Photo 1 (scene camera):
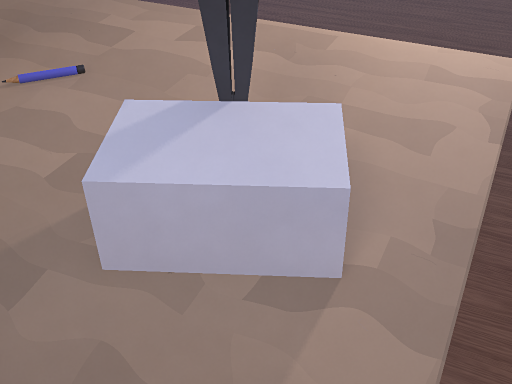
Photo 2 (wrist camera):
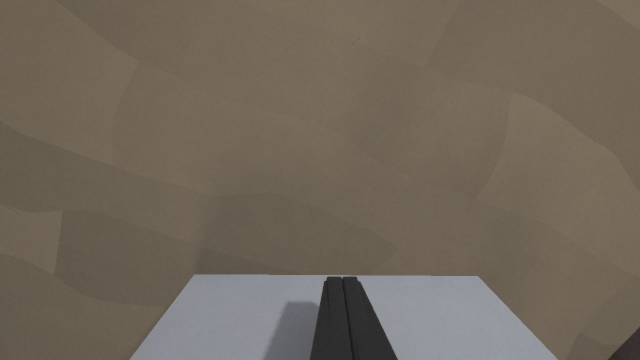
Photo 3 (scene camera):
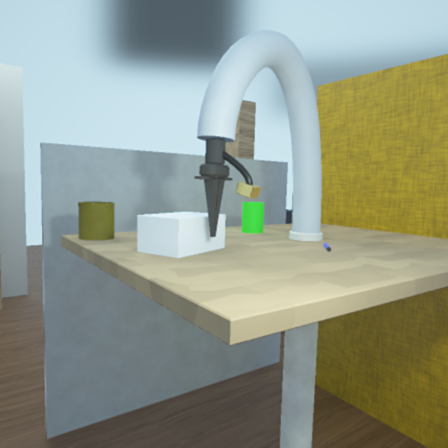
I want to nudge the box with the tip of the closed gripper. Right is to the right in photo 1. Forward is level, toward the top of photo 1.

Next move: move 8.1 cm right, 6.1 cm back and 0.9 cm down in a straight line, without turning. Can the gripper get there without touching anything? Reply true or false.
false
